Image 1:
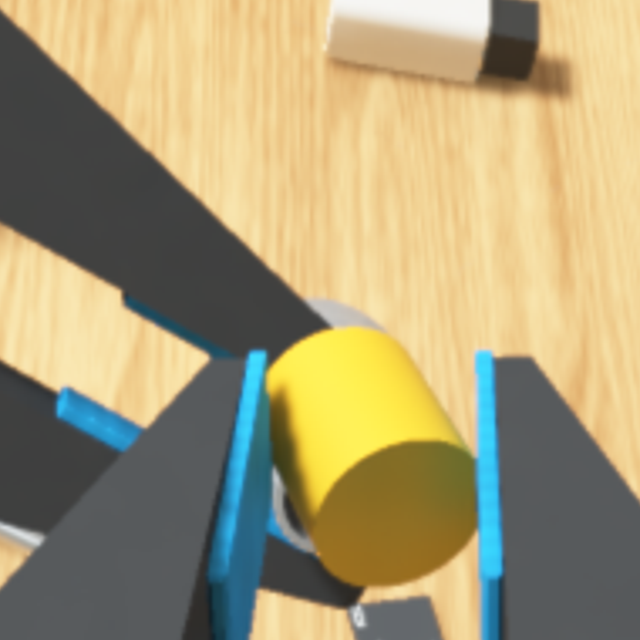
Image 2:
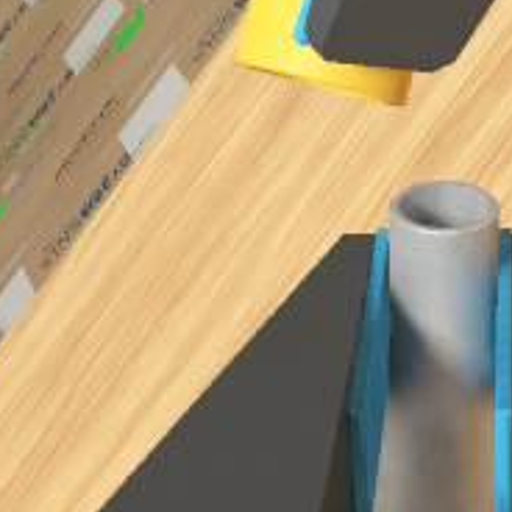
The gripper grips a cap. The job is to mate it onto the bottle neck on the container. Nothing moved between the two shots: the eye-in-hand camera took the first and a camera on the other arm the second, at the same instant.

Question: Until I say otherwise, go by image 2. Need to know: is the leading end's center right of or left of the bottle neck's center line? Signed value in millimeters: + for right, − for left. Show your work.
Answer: Leading end at x=320, y=85, bottle neck at x=443, y=205
Gap along the axis ≈ 16.4 mm
Pushed straight on, it lands at x=326, y=235
Its miss has a component of 118.0 px left
Scale that way ≈ 9.9 px/mm
Offset = 118.0 / 9.9 = 11.9 mm
So: -11.9

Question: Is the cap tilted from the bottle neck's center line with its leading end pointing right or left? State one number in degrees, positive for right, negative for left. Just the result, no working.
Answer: -16

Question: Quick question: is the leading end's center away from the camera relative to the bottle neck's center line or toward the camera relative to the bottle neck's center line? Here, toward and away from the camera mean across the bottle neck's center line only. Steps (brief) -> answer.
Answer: Leading end at x=320, y=85, bottle neck at x=443, y=205
Gap along the axis ≈ 16.4 mm
Pushed straight on, it lands at x=326, y=235
Its miss has a component of 28.1 px toward the camera
Scale that way ≈ 4.85 px/mm
Offset = 28.1 / 4.85 = 5.8 mm
So: Toward

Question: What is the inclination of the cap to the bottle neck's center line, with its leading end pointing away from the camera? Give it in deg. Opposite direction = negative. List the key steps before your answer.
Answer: If it were straight, the cap would be seen about 65° from end-on
It's seen about 92° from end-on
Its tail end leans 92 - 65 = 27° away from the camera, so its leading end points toward the camera
So: -27
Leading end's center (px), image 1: x=336, y=398
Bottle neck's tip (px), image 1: x=327, y=501
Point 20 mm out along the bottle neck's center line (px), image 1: x=336, y=541
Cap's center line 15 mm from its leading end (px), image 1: x=387, y=490
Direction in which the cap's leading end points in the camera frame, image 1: [-0.37, -0.54, 0.75]
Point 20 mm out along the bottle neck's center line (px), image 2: x=443, y=24
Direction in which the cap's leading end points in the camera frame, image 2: [-0.25, 0.97, 0.05]
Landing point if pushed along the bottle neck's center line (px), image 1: x=329, y=376

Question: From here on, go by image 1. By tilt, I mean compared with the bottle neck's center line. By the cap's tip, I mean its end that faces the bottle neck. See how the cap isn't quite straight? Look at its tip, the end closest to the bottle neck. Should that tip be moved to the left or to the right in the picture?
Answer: Right

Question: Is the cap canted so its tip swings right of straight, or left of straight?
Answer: Left
